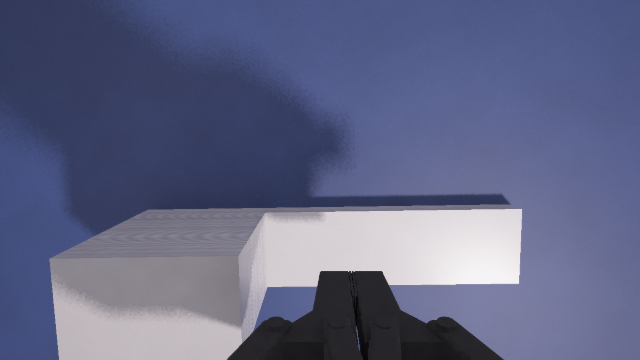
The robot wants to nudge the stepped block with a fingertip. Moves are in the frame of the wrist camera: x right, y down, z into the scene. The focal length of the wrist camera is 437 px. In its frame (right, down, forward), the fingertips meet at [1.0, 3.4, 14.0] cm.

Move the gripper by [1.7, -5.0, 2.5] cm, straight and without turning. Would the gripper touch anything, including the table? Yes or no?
No

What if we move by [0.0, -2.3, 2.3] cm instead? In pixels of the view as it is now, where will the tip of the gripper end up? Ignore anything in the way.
[346, 210]
